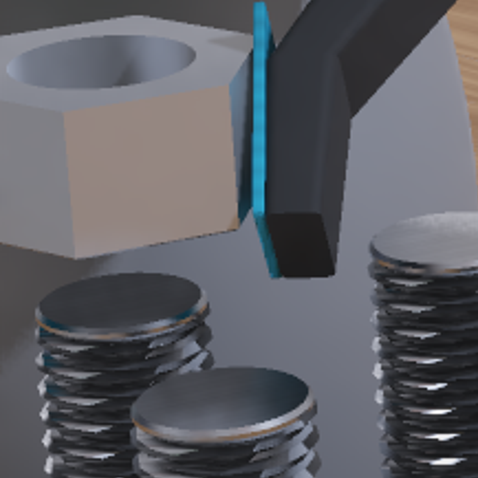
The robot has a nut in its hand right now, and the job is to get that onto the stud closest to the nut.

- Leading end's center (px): (113, 205)
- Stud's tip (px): (120, 299)
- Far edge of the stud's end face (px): (118, 273)
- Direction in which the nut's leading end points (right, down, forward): [0.01, 0.96, 0.28]
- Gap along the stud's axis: 11 mm

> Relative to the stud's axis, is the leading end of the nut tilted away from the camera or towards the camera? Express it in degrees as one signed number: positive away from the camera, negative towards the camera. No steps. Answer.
0

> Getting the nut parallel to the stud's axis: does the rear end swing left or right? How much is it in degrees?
0°

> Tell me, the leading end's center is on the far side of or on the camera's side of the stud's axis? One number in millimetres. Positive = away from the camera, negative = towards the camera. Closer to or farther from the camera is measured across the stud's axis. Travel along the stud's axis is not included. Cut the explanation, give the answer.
0
